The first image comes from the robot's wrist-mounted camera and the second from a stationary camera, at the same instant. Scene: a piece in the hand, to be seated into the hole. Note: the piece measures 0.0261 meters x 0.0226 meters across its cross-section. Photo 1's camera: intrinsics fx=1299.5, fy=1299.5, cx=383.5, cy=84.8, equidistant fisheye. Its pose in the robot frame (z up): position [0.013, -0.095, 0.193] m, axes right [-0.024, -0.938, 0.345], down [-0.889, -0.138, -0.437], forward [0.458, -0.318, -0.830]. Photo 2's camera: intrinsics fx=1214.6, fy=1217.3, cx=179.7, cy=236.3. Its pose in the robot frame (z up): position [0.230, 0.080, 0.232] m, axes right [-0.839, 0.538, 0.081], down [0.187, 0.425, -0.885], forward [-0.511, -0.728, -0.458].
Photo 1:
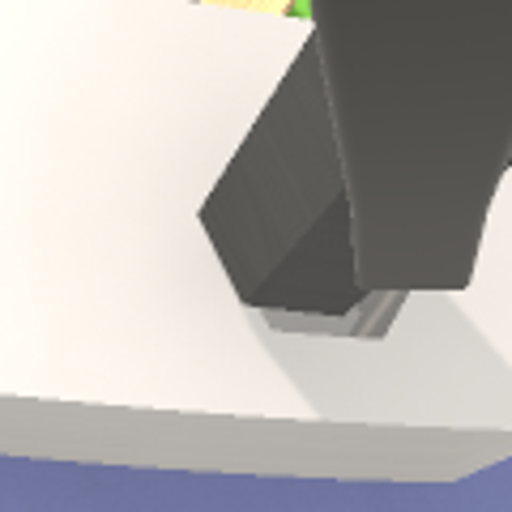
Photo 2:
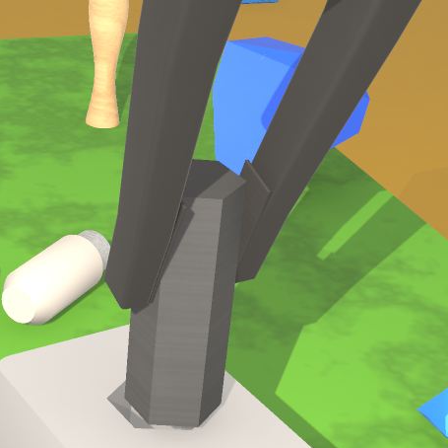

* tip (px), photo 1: (295, 227)
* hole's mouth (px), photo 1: (326, 240)
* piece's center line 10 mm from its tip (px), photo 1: (318, 199)
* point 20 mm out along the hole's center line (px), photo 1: (378, 184)
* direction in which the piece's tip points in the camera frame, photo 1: [-0.35, 0.44, 0.83]
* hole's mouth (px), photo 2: (161, 400)
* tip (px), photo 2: (172, 400)
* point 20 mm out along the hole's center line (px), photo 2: (167, 338)
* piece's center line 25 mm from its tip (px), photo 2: (180, 321)
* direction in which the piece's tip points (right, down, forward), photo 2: [-0.08, 0.89, 0.46]
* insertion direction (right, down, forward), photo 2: [-0.08, 0.89, 0.46]
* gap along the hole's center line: 3 mm
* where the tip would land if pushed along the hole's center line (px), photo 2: (171, 410)
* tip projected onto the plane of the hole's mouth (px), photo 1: (288, 236)

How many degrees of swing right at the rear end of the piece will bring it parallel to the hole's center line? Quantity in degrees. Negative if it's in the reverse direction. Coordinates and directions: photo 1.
0

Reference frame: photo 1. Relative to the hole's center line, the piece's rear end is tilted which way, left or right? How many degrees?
0°

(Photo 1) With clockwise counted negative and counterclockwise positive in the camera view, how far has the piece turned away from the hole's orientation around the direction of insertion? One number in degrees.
-2°
